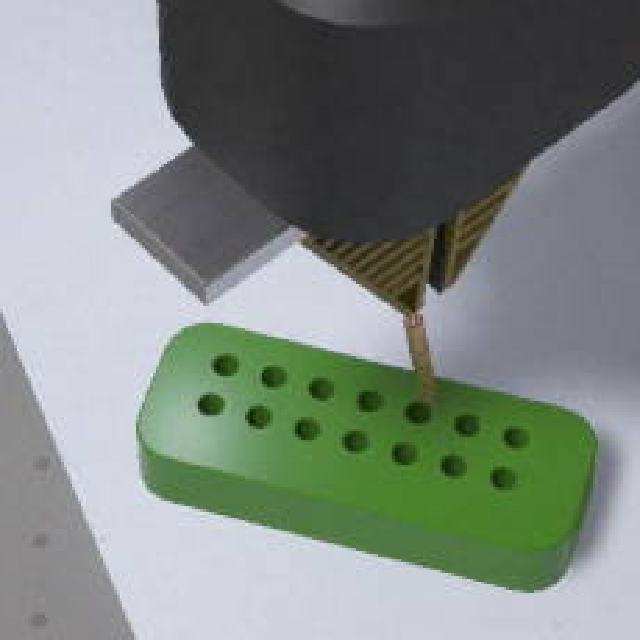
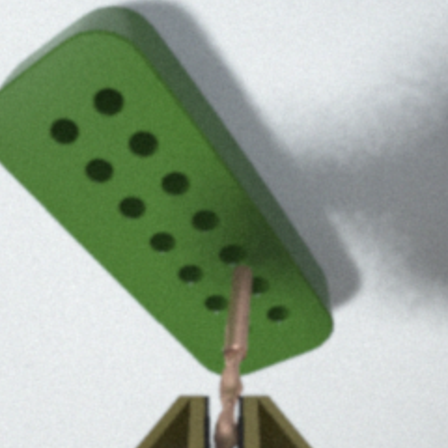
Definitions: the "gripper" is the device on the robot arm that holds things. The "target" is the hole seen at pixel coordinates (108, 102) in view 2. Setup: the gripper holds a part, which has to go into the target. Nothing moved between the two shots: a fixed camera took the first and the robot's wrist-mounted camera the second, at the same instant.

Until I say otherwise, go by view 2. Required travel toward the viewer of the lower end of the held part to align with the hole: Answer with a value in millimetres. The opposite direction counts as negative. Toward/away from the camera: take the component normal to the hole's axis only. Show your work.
View 2: leading end at (242, 272), hole at (108, 102)
View 1: leading end at (429, 396), hole at (226, 364)
Let g be the gap along the axis, d the offset away from view 2's camera, and s the offset to the right in view 2
s ≈ 26.0 mm
In view 2 it looks 20.0 mm out along the axis: 0.45 g + 0.85 d - 0.27 s = 20.0
In view 1 it looks -7.3 mm out along the axis: 0.57 g - 0.7 d + 0.43 s = -7.3
Solving: g = 4.0 mm, d = 29.7 mm
=> 29.7
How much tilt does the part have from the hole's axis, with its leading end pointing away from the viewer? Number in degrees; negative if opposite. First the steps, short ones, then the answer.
Leading end at (242, 272)
30 mm back along its center line: (231, 385)
If it were straight, that would be at (246, 405)
The difference has a component of 16.7 px toward the viewer
At about 4.06 px/mm, that's 16.7 / 4.06 = 4.1 mm
Its tail end leans asin(4.1 / 30) = 8° that way, so its leading end points away from the viewer
=> 8
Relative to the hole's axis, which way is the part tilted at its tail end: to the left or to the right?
left
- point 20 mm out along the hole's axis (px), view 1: (224, 303)
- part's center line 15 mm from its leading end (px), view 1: (418, 347)
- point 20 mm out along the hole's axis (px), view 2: (84, 166)
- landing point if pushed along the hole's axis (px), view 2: (242, 258)
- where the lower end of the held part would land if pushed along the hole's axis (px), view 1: (428, 409)
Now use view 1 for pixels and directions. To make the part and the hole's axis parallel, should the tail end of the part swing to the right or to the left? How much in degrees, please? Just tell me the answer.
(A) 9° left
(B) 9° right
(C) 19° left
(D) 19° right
B
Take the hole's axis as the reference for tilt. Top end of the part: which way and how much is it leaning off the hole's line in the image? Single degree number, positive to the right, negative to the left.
-9°
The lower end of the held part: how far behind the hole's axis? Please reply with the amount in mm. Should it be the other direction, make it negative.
-9.7
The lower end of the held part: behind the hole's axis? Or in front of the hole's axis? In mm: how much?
9.7 mm in front
